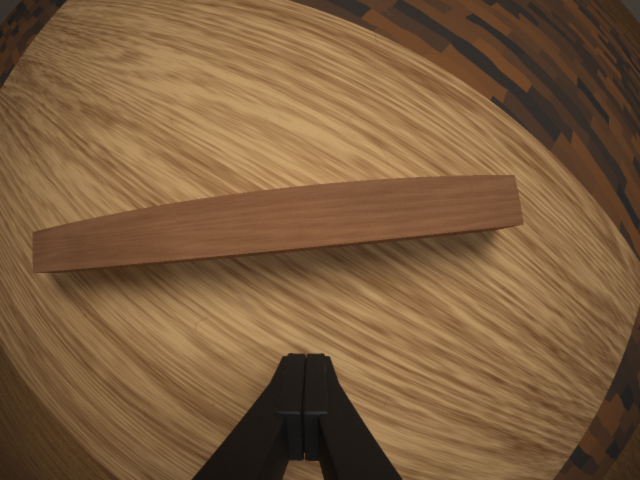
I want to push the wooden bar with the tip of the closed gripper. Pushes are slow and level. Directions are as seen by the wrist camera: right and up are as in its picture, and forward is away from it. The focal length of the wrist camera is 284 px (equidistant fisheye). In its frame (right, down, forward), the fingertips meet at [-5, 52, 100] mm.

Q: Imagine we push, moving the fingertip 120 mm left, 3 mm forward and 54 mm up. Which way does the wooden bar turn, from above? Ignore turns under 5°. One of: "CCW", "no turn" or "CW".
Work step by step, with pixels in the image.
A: The push goes from [306, 375] to [69, 234].
In the image, it goes mostly left.
The center of mass is at [234, 228].
The push's line passes below the center of mass.
Pushing left, below the center of mass, turns it clockwise.
Answer: CW
